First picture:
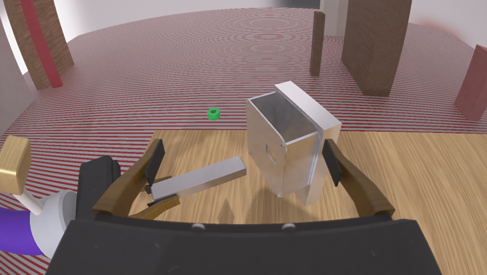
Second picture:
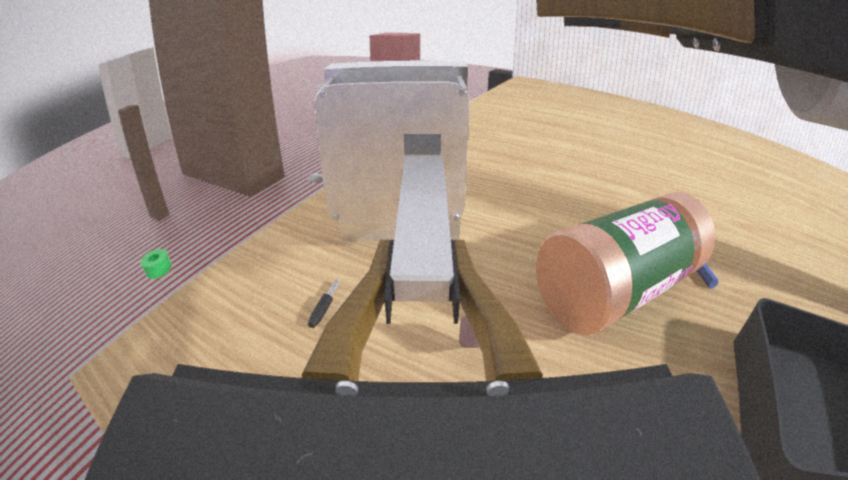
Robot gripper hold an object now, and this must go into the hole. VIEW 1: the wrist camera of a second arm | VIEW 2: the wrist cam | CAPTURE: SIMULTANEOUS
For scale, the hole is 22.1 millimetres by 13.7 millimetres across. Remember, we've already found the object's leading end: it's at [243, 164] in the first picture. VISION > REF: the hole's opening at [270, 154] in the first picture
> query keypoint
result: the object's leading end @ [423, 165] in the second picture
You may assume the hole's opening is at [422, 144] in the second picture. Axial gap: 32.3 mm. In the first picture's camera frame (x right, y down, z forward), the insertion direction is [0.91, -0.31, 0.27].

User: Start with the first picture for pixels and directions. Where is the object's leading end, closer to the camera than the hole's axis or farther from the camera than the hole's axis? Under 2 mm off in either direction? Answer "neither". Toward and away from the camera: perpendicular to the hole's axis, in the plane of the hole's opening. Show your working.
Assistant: The first picture: leading end at [243, 164], hole at [270, 154]
The second picture: leading end at [423, 165], hole at [422, 144]
Let g be the gap along the axis, d the offset away from the first picture's camera, and s the offset downward in the first picture
s ≈ 0.2 mm
In the first picture it looks 29.9 mm out along the axis: 0.94 g + 0.35 d = 29.9
In the second picture it looks 0.8 mm across the axis (right is positive): -0.64 d + 0.77 s = 0.8
Solving: g = 32.2 mm, d = -1.0 mm
Answer: neither
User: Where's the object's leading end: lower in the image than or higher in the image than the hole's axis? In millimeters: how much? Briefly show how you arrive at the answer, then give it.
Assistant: Leading end at [243, 164], hole at [270, 154]
Gap along the axis ≈ 32.3 mm
Pushed straight in, it lands at [271, 154]
Its miss has a component of 0.2 px down in the image
Scale that way ≈ 0.93 px/mm
Offset = 0.2 / 0.93 = 0.2 mm
Answer: 0.2 mm lower
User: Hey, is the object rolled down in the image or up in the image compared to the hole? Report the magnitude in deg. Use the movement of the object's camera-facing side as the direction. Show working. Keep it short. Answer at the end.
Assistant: Across its leading end, its midline runs from [240, 159] to [246, 170]
Matched to the hole, that would run from [240, 159] to [246, 170]
So it's rolled about 0°
Answer: 0°
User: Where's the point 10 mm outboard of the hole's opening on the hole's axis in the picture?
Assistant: [262, 157]
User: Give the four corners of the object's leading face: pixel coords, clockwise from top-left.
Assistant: [240, 156], [246, 167], [247, 173], [240, 162]
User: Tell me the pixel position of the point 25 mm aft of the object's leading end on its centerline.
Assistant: [220, 172]
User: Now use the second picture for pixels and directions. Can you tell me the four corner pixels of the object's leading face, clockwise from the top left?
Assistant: [407, 157], [440, 157], [440, 173], [407, 172]
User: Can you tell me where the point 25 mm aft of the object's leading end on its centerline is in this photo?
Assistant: [423, 186]
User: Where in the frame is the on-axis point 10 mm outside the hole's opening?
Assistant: [422, 150]
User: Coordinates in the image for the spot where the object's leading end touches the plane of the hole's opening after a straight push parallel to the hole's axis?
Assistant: [423, 143]
